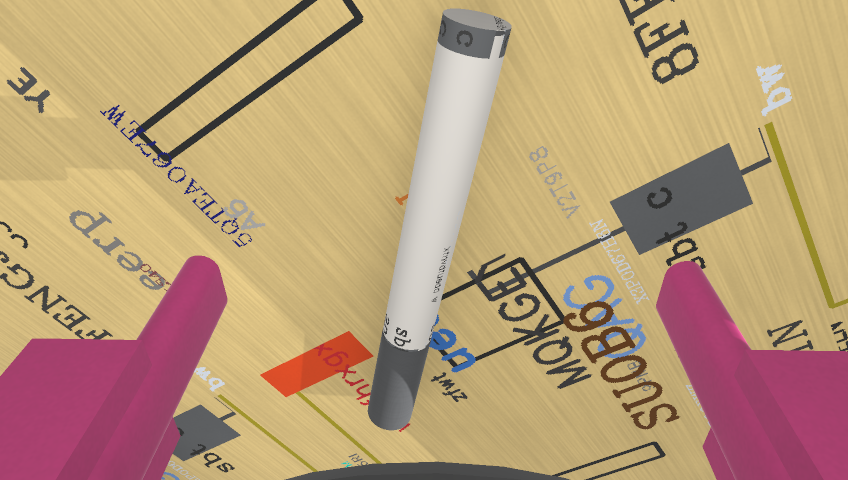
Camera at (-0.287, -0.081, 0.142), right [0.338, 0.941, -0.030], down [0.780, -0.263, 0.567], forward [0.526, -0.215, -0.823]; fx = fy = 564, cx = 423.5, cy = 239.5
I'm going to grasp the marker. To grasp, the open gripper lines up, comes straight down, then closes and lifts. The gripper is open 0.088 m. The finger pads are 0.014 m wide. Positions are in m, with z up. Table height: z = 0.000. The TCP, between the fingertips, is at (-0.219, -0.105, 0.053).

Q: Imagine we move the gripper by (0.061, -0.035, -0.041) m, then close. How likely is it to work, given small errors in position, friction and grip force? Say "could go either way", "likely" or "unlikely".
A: unlikely

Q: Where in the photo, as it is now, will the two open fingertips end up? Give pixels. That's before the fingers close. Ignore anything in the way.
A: (269, 364) and (532, 368)
